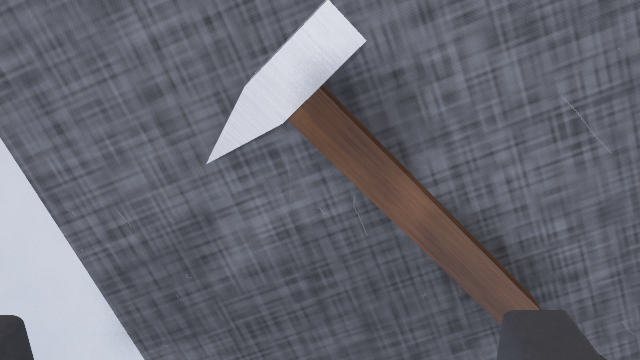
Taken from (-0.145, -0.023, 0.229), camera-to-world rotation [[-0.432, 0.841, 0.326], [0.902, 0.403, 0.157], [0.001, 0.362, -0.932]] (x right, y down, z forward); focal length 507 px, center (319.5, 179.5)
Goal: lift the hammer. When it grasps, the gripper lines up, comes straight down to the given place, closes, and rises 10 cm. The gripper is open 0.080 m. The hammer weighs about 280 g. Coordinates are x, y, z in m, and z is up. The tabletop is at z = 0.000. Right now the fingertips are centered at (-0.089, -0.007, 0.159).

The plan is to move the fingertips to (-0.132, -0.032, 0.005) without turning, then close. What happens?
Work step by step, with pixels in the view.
Open fingertips: (190, 4) and (381, 2)
Their height above the table: 0.005 m
Way in: clear.
The fingers overlap it by 0.017 m from their tips.
They only catch its edge, so the first finger pushes it aside.
Answer: A finger catches its edge, and pushes it aside.
